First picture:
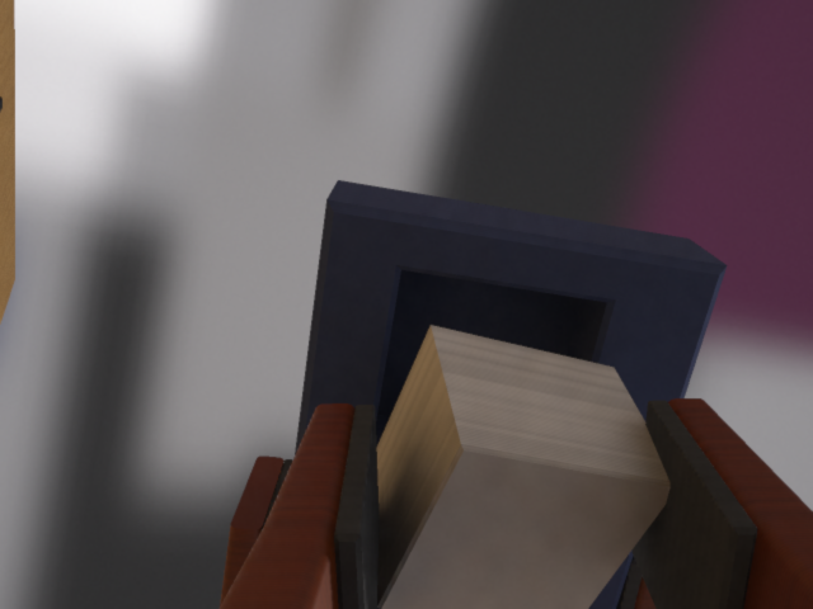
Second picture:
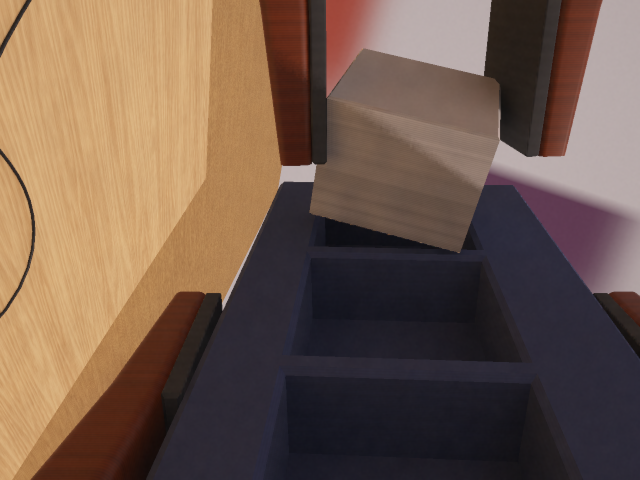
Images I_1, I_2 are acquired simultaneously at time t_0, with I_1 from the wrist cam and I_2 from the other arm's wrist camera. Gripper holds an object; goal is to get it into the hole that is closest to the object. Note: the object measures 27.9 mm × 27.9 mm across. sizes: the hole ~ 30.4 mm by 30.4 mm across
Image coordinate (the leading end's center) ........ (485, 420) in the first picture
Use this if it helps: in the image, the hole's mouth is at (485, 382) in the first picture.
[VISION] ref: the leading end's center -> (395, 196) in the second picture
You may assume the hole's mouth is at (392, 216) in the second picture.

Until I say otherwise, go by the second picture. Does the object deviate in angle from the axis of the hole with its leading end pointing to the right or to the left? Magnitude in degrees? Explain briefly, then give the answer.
Leading end at (395, 196)
20 mm back along its center line: (418, 102)
If it were straight, that would be at (399, 94)
The difference has a component of 19.1 px to the right
At about 5.53 px/mm, that's 19.1 / 5.53 = 3.5 mm
Its tail end leans asin(3.5 / 20) = 10° that way, so its leading end points to the left
So: Left, 10°
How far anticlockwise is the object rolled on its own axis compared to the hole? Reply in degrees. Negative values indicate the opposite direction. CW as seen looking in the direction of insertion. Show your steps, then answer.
Across its leading end, its midline runs from (329, 179) to (461, 213)
Matched to the hole, that would run from (328, 185) to (461, 207)
So it's rolled about 10° clockwise
So: -10
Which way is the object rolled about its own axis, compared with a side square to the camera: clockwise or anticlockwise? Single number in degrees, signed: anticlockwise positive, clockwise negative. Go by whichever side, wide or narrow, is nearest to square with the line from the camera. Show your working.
Across its leading end, its midline runs from (329, 179) to (461, 213)
Square to the camera, that would run from (329, 180) to (461, 212)
So it's rolled about 2° clockwise
So: -2
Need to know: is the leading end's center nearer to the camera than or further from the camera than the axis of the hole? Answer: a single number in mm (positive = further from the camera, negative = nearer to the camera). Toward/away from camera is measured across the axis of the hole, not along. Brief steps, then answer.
The second picture: leading end at (395, 196), hole at (392, 216)
The first picture: leading end at (485, 420), hole at (485, 382)
Let g be the gap along the axis, d the offset away from the second picture's camera, and s the offset to the right in the second picture
s ≈ 0.4 mm
In the second picture it looks 3.9 mm out along the axis: 0.93 g + 0.36 d = 3.9
In the first picture it looks 5.4 mm out along the axis: 0.44 g - 0.81 d + 0.38 s = 5.4
Solving: g = 5.5 mm, d = -3.5 mm
So: -3.5
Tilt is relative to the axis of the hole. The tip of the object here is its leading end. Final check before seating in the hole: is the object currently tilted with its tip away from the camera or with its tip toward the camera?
It is tilted with its tip 12° away from the camera.
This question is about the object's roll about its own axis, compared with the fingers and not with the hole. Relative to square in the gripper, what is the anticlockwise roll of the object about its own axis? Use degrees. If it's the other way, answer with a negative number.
-21
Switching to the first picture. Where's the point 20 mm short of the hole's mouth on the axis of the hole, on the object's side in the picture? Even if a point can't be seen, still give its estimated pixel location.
(499, 452)
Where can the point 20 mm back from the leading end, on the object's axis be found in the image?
(519, 530)
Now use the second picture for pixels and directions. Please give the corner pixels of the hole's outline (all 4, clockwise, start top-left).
(324, 191), (455, 193), (478, 248), (313, 244)
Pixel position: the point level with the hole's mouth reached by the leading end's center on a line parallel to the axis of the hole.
(393, 222)
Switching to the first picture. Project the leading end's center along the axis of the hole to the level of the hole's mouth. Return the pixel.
(482, 403)
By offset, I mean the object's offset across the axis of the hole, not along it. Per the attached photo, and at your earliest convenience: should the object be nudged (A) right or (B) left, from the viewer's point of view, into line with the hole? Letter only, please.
A
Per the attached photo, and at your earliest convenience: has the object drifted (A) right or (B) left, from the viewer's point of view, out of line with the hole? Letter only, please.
B
